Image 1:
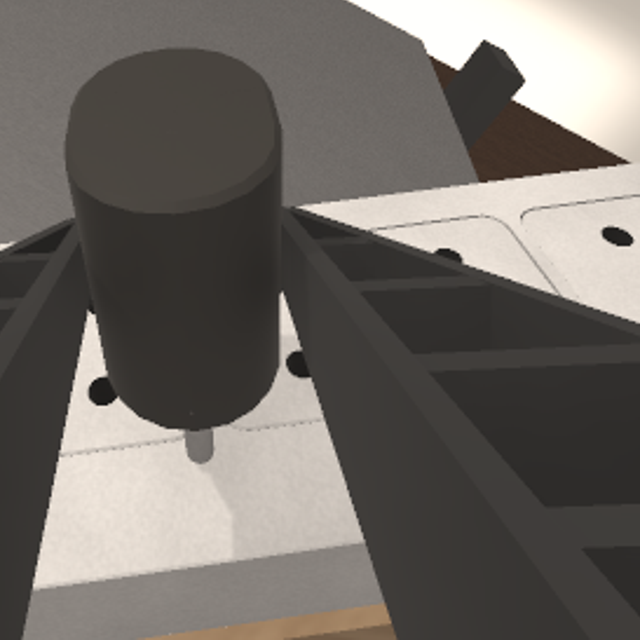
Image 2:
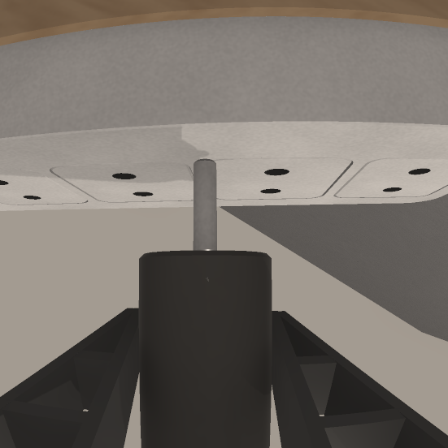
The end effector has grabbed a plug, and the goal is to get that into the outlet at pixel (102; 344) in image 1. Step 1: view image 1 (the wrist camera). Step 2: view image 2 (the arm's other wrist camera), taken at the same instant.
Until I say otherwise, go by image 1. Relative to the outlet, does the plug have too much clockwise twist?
Yes.

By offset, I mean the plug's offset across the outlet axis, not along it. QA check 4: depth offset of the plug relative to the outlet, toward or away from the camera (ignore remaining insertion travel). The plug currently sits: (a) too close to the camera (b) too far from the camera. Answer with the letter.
a

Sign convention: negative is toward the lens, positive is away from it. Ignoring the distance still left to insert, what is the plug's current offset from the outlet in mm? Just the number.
-14.5

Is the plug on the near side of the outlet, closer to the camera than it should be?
Yes

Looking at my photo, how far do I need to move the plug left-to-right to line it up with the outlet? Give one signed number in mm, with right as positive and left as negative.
-15.1 mm
